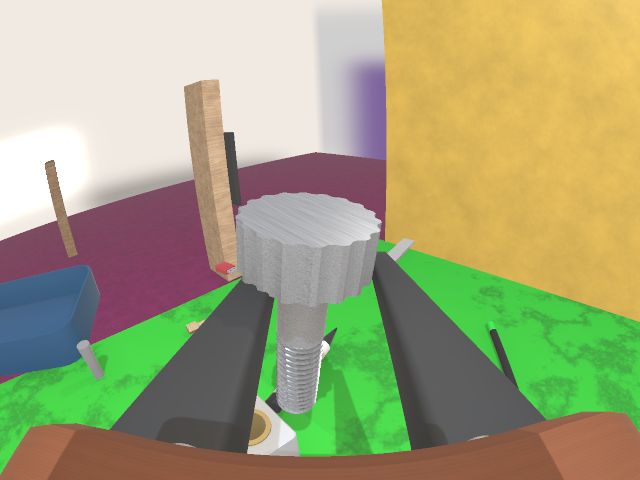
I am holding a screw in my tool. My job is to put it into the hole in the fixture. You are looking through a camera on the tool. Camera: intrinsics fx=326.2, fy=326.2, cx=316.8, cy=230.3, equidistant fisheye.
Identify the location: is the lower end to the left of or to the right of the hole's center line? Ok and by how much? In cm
2.81 cm right

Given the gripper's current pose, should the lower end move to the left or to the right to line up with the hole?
left

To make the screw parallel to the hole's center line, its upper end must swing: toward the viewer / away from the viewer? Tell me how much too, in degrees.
4° away

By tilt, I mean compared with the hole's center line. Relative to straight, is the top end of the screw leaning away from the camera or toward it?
It leans 4 degrees toward the camera.

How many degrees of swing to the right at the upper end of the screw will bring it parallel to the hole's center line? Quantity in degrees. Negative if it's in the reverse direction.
-7

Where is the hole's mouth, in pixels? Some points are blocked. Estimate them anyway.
[247, 426]

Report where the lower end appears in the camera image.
[296, 399]

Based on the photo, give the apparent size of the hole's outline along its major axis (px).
36

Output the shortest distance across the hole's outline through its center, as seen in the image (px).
28

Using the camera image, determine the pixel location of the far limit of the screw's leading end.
[291, 385]

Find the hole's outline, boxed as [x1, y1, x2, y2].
[230, 412, 265, 440]

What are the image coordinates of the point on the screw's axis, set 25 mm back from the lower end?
[298, 366]

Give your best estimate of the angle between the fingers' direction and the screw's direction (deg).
88

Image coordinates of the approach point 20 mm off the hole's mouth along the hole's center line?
[240, 405]

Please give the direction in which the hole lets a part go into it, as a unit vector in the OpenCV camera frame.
[0.05, 0.92, 0.38]

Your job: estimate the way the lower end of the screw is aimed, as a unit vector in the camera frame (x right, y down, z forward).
[-0.08, 0.91, 0.40]

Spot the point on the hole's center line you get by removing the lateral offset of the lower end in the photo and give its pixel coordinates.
[238, 399]

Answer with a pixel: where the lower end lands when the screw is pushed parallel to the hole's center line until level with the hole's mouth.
[300, 425]

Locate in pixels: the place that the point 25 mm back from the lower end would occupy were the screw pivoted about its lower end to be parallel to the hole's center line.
[291, 365]

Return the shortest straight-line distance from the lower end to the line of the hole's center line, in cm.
2.91
